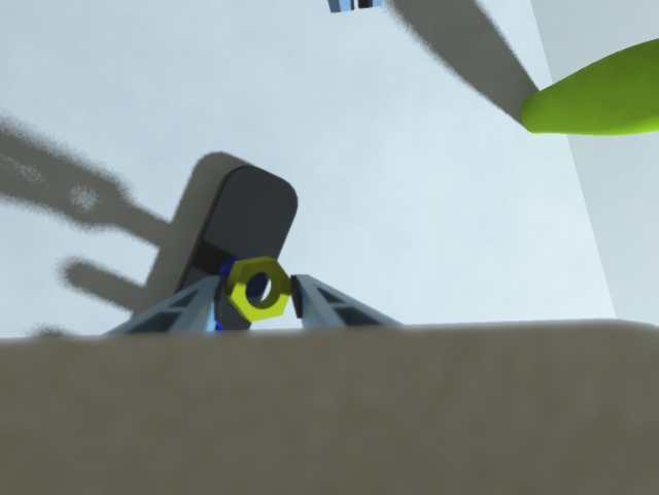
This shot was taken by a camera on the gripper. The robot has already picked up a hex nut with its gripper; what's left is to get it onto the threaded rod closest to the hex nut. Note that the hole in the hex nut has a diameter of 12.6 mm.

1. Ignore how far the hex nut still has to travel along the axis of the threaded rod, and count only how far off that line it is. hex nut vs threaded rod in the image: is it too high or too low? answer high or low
low

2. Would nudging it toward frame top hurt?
No

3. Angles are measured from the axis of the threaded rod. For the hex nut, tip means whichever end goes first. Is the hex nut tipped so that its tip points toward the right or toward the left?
Its tip points toward the left.
